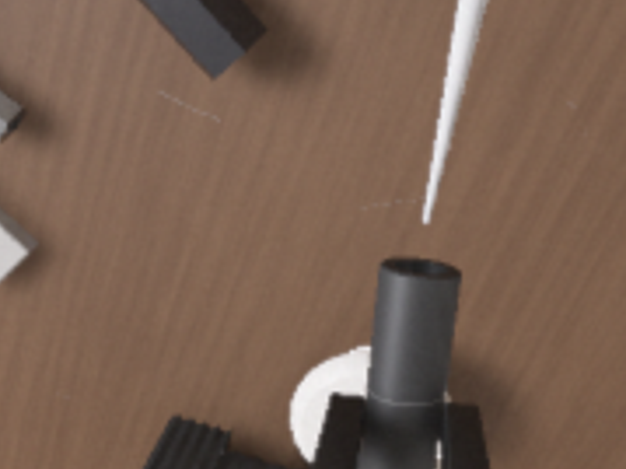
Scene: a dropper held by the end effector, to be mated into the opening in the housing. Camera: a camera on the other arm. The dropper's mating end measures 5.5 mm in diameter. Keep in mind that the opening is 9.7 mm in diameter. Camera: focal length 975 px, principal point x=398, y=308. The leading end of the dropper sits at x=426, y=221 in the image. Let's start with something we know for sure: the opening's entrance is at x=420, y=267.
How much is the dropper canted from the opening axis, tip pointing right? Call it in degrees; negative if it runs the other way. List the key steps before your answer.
Tip at x=426, y=221
30 mm back along its center line: x=461, y=55
If it were straight, that would be at x=446, y=51
The difference has a component of 14.8 px right
At about 5.84 px/mm, that's 14.8 / 5.84 = 2.5 mm
Its back end leans asin(2.5 / 30) = 5° that way, so its tip points left
Answer: -5

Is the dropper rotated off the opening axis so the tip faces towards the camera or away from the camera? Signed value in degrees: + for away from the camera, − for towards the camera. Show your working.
If it were straight, the dropper would be seen about 79° from end-on
It's seen about 72° from end-on
Its back end leans 79 - 72 = 7° towards the camera, so its tip points away from the camera
Answer: 7
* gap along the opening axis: 7.9 mm
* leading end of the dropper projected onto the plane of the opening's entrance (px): x=421, y=263
